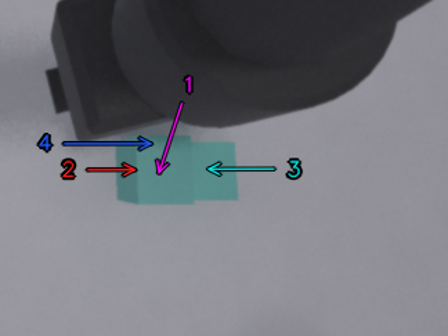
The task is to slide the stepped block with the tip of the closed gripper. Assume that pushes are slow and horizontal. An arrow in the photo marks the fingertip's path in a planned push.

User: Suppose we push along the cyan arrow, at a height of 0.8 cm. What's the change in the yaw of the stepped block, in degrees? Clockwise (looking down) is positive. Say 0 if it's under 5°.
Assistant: 0
